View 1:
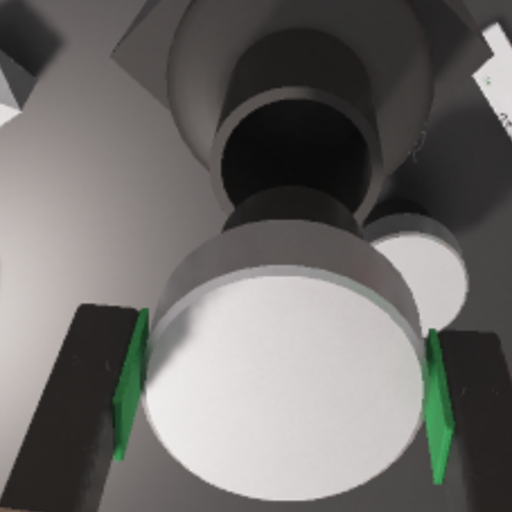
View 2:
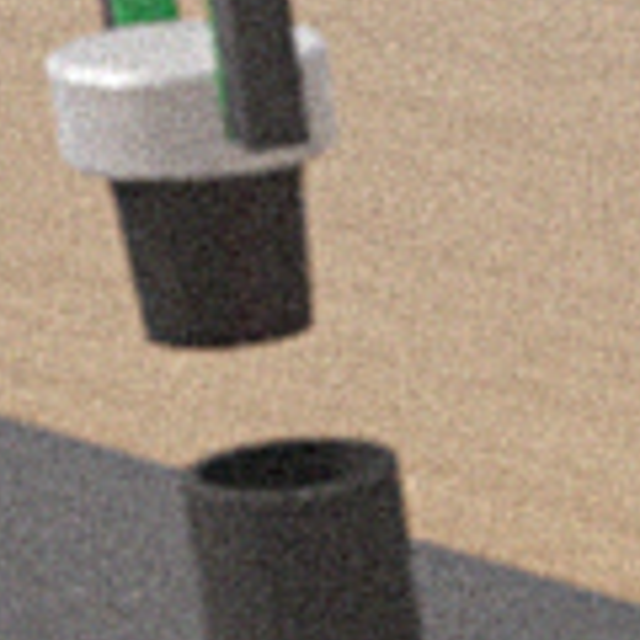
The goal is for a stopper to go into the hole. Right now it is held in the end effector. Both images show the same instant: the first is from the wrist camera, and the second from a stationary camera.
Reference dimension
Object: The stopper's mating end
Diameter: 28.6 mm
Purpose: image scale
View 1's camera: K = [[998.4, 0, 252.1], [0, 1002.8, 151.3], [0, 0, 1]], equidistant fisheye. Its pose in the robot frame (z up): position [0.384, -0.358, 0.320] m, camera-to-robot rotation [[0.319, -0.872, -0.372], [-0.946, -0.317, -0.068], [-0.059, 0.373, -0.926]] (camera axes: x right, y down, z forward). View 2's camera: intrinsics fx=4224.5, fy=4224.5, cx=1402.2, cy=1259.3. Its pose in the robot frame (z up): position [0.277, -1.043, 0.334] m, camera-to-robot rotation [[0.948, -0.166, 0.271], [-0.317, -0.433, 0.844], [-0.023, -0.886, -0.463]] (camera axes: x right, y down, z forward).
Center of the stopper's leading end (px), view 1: (291, 253)
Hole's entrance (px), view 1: (296, 170)
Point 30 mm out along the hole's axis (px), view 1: (292, 241)
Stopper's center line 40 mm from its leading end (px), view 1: (284, 387)
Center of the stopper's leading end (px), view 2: (230, 329)
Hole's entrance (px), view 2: (290, 465)
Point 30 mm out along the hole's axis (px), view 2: (261, 273)
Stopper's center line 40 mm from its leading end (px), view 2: (189, 62)
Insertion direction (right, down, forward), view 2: [0.02, 0.89, 0.46]
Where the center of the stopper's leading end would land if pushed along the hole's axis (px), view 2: (252, 472)
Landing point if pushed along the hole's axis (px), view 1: (294, 199)
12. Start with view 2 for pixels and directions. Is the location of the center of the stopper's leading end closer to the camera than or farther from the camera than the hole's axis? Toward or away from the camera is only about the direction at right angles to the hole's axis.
Closer
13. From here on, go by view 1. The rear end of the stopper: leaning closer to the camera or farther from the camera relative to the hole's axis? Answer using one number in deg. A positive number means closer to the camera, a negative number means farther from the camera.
0
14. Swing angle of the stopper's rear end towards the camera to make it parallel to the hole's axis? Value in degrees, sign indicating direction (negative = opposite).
0
